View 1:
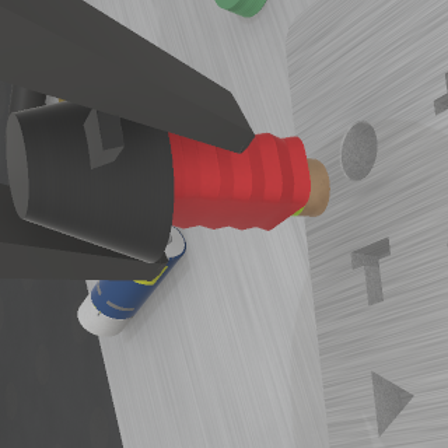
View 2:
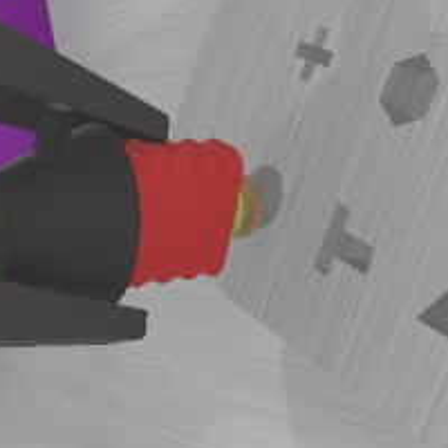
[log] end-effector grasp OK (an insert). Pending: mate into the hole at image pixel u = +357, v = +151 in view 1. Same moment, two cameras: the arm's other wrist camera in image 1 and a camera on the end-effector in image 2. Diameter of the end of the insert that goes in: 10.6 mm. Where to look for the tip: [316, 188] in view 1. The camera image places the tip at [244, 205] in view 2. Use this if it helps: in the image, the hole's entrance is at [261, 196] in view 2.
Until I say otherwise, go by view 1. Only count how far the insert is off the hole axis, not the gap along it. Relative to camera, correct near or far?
Far
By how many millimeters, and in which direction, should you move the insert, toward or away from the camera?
5.0 mm away from the camera
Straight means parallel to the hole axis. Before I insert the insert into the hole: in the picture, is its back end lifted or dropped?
Dropped
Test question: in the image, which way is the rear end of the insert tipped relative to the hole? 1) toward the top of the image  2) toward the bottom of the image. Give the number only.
2
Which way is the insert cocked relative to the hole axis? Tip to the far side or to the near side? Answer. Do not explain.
near side
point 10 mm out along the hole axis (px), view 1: [314, 139]
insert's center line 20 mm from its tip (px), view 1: [205, 180]
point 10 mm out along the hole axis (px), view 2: [217, 189]
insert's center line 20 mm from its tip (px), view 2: [144, 212]
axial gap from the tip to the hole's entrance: 11.1 mm
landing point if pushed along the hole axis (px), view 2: [293, 213]
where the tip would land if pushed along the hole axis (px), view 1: [364, 198]
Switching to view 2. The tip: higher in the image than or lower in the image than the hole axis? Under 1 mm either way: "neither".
lower
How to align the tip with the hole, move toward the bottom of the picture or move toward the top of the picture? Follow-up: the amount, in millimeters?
2.0 mm up
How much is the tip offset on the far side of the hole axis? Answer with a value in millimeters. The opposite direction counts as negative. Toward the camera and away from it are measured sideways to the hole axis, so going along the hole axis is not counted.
-9.9
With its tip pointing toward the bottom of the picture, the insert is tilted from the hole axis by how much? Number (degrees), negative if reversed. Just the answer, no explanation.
-9.1
